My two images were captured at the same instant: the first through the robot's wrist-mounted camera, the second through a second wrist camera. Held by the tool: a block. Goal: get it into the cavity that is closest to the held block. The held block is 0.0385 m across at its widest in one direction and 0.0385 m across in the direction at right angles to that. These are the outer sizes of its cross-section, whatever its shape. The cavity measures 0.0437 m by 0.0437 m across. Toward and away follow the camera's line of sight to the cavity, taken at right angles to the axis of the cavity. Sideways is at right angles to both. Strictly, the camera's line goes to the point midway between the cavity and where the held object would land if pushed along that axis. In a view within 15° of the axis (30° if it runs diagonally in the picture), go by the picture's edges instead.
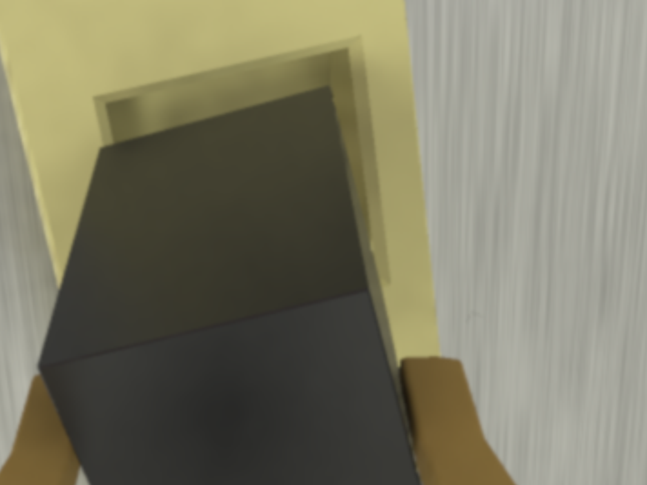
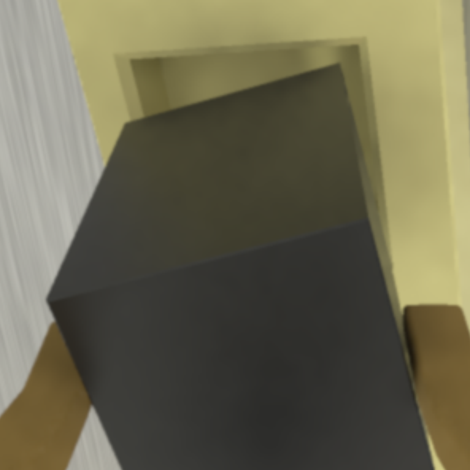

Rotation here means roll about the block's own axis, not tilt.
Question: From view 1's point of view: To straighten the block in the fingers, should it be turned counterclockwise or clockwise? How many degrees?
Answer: Clockwise, 13°
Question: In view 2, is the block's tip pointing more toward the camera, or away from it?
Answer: Away
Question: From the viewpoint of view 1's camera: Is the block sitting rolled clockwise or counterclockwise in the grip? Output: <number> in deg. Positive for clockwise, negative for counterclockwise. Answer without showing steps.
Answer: -13
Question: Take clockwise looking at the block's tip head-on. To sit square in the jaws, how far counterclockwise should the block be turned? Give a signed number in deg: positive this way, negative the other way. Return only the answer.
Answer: +13
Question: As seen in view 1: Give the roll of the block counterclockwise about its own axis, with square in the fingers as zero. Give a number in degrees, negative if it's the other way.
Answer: +13
